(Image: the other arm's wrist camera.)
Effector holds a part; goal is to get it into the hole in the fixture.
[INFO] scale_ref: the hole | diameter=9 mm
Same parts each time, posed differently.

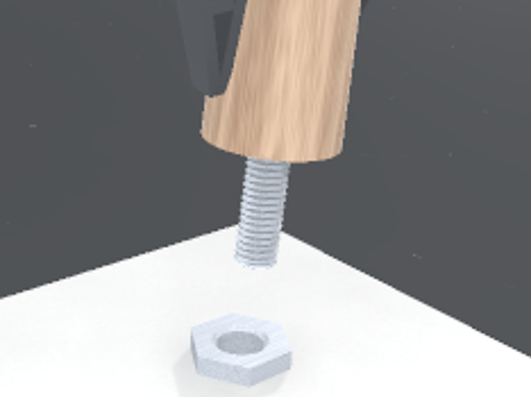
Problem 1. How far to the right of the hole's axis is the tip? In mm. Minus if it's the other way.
2.1
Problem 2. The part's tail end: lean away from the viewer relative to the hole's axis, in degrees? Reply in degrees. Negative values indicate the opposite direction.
3
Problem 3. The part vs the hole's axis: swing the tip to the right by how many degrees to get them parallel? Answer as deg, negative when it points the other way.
4
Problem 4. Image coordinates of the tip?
(255,260)
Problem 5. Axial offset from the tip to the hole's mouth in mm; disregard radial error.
14.8 mm

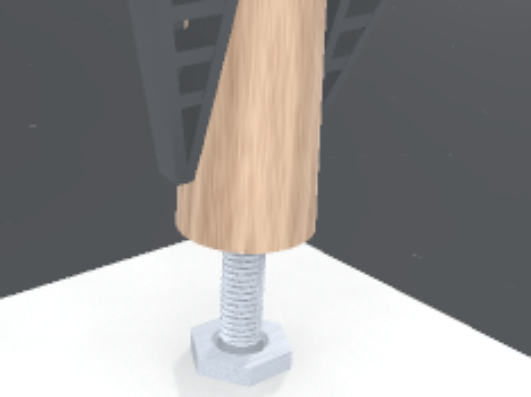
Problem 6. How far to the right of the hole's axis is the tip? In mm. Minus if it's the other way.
0.0
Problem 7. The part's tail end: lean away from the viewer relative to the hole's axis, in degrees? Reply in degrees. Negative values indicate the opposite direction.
0
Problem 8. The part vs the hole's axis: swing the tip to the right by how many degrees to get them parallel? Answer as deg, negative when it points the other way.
0
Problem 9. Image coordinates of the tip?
(240,336)
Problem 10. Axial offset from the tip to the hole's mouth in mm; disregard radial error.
0.7 mm

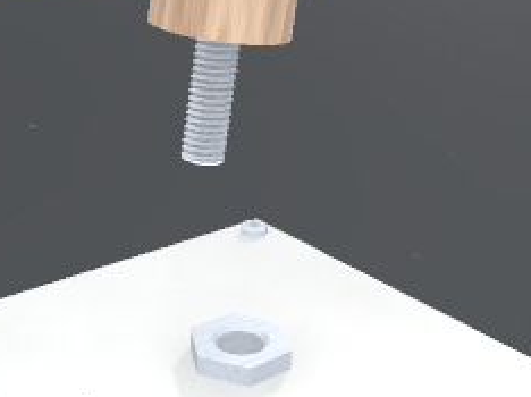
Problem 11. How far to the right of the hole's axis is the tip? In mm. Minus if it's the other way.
-8.1
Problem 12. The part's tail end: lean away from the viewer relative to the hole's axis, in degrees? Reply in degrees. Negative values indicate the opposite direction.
4
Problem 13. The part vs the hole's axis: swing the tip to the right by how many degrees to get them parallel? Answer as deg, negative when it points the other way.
6
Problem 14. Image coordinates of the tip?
(202,158)
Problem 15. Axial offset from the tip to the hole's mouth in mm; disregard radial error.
32.9 mm
